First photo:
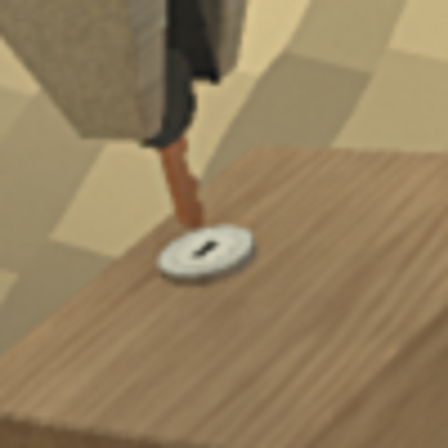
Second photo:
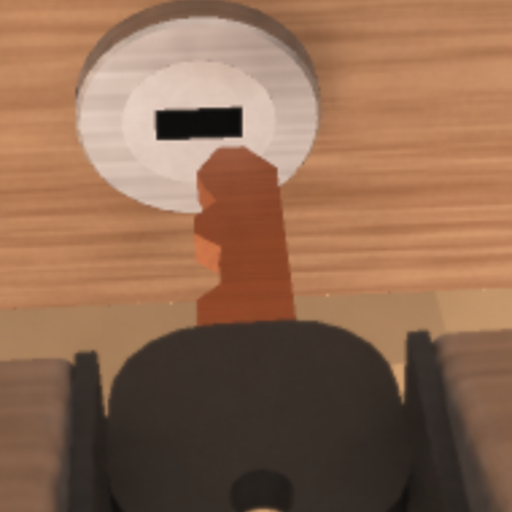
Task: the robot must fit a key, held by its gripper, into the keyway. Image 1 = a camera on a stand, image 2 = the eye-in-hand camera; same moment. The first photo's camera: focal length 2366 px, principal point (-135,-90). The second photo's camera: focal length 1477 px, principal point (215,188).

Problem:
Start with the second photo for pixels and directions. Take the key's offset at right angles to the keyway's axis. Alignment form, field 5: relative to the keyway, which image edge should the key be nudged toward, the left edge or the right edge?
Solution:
Left edge

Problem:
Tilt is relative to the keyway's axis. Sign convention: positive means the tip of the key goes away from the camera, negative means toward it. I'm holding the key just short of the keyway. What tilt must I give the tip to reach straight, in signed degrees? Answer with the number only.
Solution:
-2

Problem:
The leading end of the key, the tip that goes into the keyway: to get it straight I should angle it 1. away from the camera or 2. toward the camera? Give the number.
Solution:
2

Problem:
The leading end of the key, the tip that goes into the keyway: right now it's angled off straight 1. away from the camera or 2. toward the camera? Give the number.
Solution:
1

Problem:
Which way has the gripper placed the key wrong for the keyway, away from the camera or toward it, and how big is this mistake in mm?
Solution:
Toward the camera, 1.2 mm.

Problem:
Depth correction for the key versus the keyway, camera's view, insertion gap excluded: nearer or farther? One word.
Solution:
farther

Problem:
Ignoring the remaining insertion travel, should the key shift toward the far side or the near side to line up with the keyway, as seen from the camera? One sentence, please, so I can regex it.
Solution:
It should shift toward the far side.
